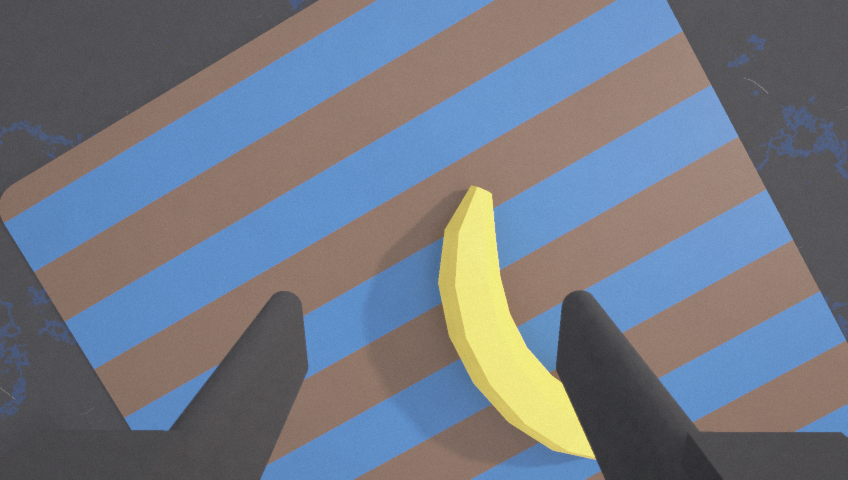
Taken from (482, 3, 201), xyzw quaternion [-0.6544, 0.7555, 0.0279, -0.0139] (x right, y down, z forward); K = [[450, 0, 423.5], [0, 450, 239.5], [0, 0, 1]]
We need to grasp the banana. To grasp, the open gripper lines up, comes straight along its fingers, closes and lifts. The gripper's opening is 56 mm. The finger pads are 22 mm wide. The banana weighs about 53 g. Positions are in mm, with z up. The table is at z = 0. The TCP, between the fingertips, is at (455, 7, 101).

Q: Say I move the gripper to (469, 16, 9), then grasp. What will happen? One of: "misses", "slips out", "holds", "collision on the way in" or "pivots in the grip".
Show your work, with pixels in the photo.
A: Open fingertips: (339, 248) and (470, 248)
Their height above the table: 9 mm
Way in: a finger hits the banana at (482, 285).
Answer: collision on the way in

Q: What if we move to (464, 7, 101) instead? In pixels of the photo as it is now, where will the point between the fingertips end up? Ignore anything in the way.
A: (425, 294)

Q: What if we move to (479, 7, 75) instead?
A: (419, 226)

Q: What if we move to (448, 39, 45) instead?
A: (343, 323)
